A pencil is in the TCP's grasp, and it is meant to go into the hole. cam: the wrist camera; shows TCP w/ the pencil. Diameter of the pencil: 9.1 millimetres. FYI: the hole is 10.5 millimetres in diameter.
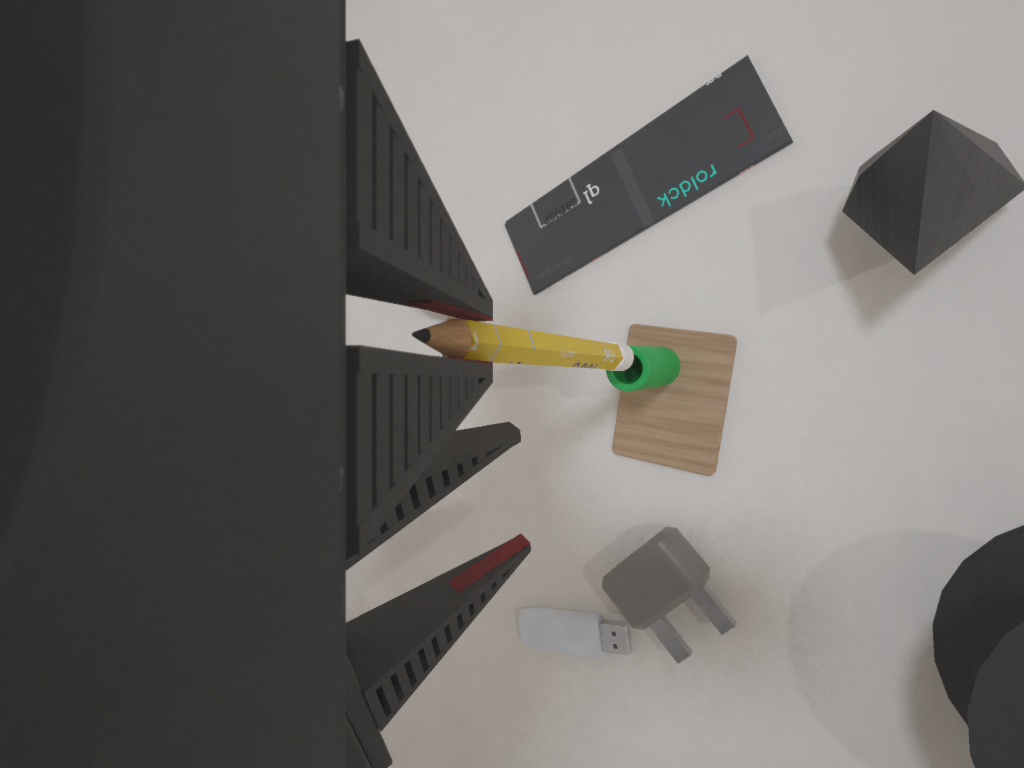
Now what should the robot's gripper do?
Tilt the pencil's rear end 3° down in the image, pivoting on its leading end. Move the pencil 0.4 cm down in the image and 0.1 cm away from the camera. Then guide it straight in.
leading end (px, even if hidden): [621, 357]
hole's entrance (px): [626, 368]
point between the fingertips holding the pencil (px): [481, 341]
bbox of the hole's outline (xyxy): [612, 353, 641, 384]
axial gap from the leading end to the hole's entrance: 0.6 cm
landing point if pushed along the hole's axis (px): [628, 357]
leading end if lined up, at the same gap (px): [620, 368]
